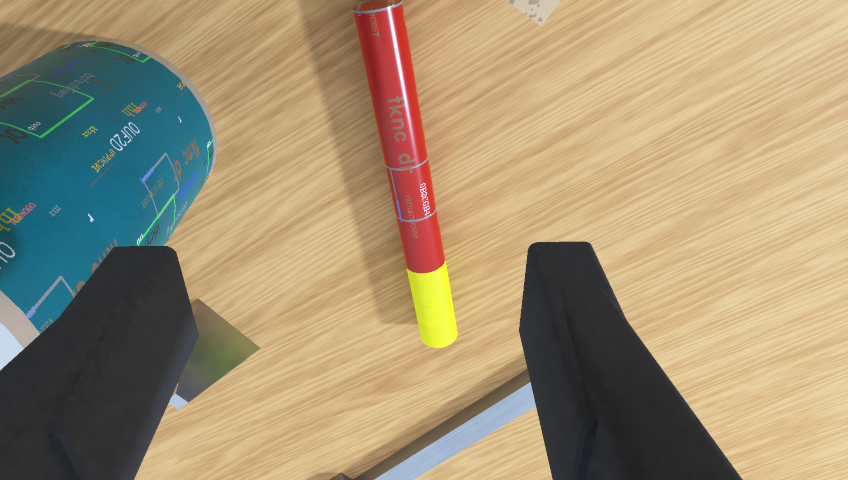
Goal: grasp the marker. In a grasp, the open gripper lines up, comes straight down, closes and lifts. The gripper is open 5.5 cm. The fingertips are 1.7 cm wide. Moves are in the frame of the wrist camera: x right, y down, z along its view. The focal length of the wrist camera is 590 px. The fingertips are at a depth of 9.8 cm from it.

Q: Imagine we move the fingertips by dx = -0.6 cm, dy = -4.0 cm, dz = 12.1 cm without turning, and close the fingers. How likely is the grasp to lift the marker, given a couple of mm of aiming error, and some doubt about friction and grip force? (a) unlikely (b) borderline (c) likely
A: c
